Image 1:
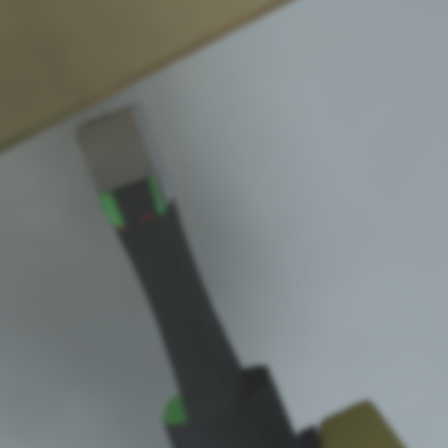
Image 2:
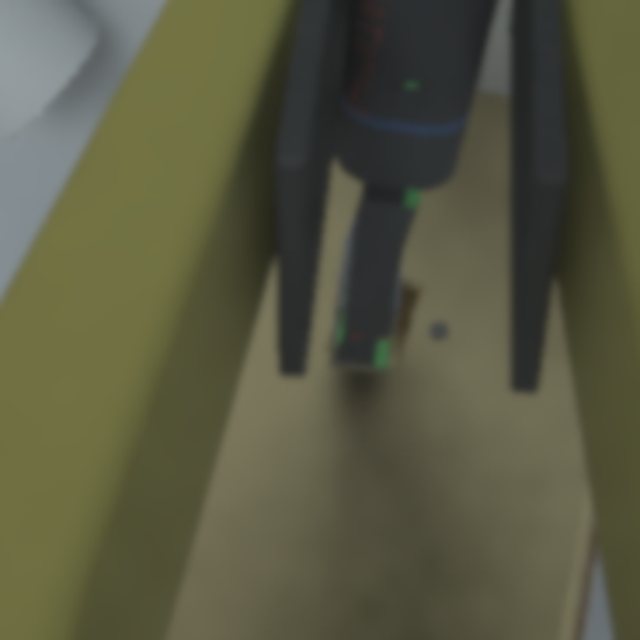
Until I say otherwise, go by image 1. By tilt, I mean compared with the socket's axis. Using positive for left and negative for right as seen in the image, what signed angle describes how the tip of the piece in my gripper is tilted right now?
-6.9°
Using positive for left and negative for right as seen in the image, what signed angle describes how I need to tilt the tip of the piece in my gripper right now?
6.9°
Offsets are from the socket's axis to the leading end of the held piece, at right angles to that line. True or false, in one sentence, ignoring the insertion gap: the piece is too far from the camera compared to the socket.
False, it is not too far from the camera.
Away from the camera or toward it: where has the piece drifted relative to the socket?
Toward it
